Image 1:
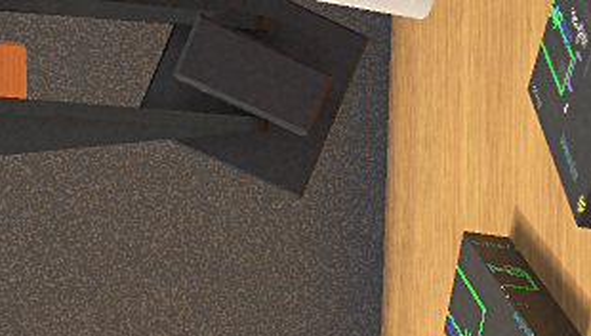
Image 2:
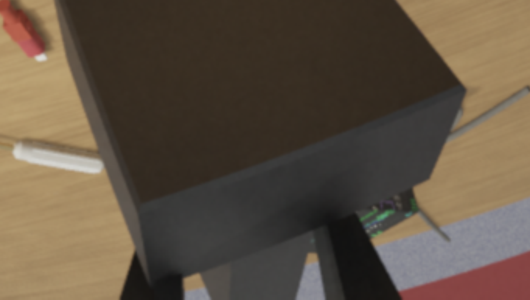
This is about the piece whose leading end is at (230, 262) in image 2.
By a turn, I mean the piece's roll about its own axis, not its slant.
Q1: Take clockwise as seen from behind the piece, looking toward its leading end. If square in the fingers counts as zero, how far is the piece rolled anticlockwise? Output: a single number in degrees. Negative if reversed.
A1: +20

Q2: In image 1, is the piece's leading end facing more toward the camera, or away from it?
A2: Toward
